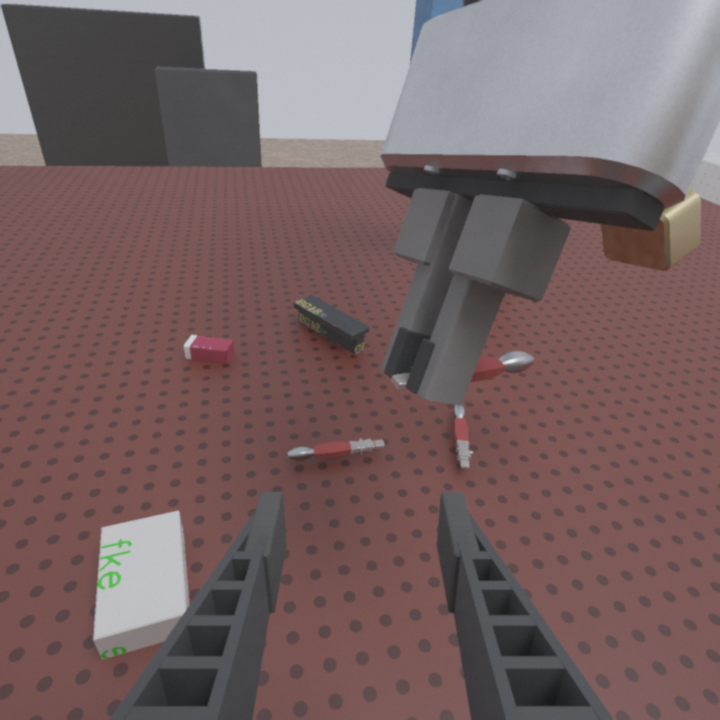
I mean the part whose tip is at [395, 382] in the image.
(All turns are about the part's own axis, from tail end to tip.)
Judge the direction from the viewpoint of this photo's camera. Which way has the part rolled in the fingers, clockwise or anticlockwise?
Clockwise
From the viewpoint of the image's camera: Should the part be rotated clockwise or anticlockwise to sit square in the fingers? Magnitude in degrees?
12° anticlockwise
